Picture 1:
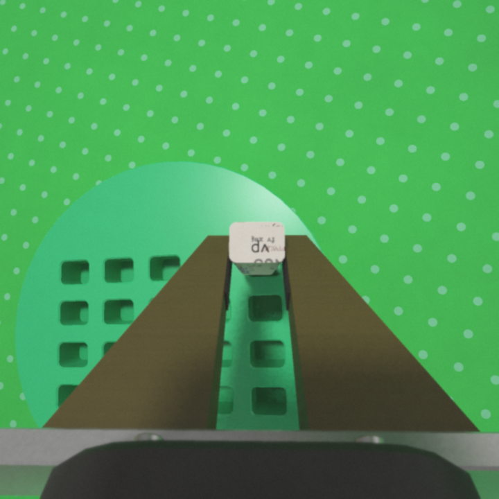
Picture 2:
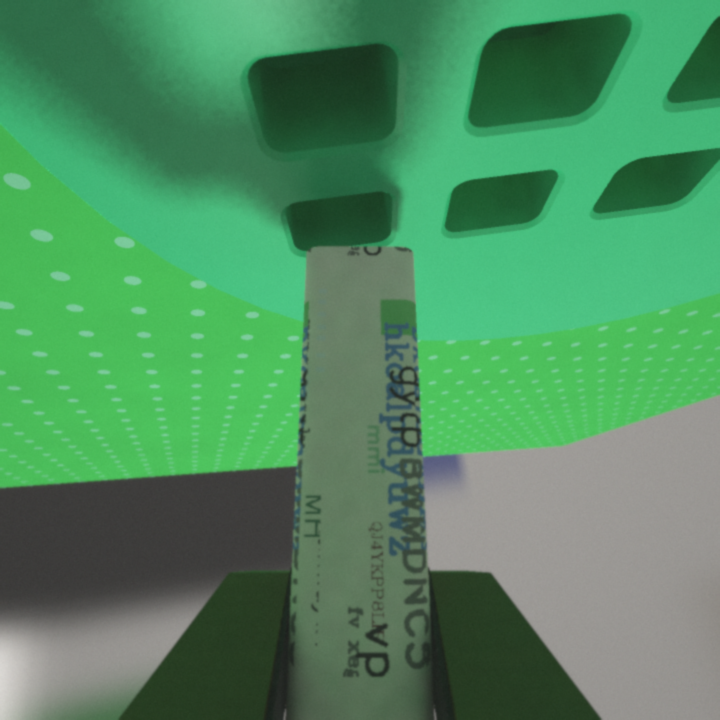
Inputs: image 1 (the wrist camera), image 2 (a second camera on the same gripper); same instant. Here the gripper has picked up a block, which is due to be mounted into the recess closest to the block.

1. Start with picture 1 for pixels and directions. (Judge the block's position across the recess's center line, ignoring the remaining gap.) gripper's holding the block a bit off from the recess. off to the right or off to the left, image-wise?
to the left
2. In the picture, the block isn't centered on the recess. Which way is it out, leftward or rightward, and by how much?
Leftward, 2 mm
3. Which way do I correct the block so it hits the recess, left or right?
right
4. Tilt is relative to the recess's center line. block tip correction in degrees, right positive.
7
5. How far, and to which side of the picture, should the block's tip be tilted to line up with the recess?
7° to the right
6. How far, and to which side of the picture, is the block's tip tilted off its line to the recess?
7° to the left
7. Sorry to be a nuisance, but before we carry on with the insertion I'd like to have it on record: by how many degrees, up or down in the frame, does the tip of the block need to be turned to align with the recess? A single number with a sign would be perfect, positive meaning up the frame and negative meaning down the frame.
+2°
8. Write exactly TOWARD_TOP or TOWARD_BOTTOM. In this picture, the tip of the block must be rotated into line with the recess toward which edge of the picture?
TOWARD_TOP
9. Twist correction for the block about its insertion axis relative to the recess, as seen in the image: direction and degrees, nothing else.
counterclockwise 2°
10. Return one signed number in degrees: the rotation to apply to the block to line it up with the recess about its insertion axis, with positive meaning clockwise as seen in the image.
-2
